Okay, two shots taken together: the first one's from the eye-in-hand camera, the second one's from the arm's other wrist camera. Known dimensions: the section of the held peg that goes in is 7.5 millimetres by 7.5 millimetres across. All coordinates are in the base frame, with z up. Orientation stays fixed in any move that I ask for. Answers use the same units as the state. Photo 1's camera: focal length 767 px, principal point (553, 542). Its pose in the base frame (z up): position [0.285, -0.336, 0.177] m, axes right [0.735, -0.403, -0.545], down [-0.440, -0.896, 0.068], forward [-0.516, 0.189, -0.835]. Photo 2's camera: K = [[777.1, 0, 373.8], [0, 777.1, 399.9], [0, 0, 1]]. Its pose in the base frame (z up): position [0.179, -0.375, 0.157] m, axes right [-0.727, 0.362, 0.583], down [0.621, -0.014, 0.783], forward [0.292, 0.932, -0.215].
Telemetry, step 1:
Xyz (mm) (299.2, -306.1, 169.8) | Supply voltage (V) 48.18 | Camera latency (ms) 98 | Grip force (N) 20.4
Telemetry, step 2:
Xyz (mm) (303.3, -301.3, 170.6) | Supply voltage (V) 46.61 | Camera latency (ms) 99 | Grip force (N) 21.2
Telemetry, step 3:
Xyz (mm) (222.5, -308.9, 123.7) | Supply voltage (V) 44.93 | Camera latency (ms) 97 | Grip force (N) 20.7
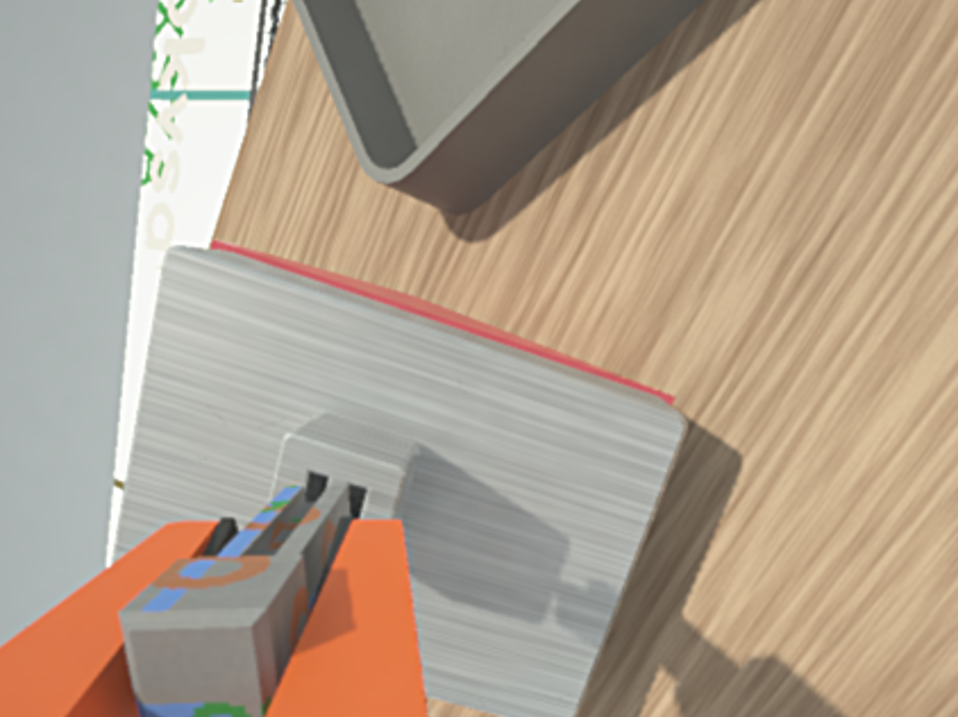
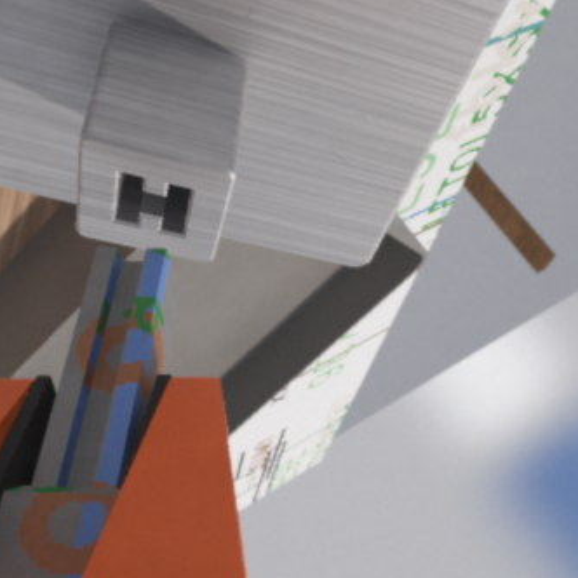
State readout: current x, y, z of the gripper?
(222.5, -308.9, 123.7)
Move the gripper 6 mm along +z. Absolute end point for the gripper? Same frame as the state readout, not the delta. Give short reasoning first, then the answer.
Now at (222.5, -308.9, 123.7)
Move by (0.0, 0.0, 6.0)
x: 222.5 + 0.0 = 222.5
y: -308.9 + 0.0 = -308.9
z: 123.7 + 6.0 = 129.7
=> (222.5, -308.9, 129.7)
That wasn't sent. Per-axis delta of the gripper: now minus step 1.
(-76.7, -2.8, -46.1)
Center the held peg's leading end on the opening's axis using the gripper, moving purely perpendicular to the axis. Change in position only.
(-1.2, -1.0, 0.0)
